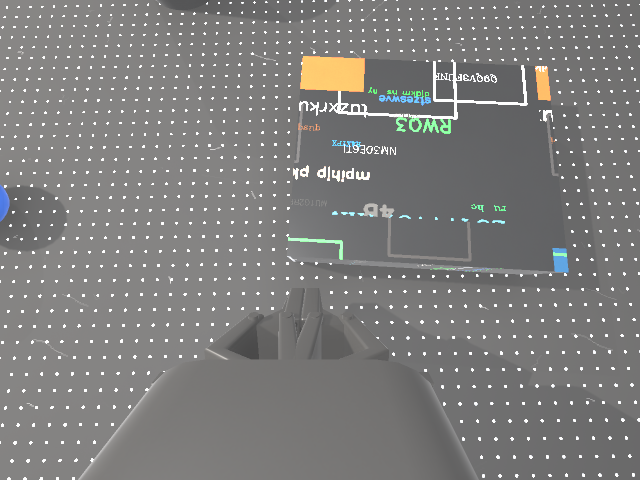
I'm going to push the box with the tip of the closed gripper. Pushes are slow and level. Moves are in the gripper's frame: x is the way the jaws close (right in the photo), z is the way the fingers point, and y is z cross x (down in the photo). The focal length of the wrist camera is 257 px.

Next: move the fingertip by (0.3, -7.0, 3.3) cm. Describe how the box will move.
It slides, and turns clockwise by about 25° (seen from above).

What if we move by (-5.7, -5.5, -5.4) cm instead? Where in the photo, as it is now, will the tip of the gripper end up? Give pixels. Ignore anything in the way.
(120, 243)

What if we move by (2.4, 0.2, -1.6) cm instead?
(349, 327)

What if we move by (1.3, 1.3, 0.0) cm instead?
(327, 326)
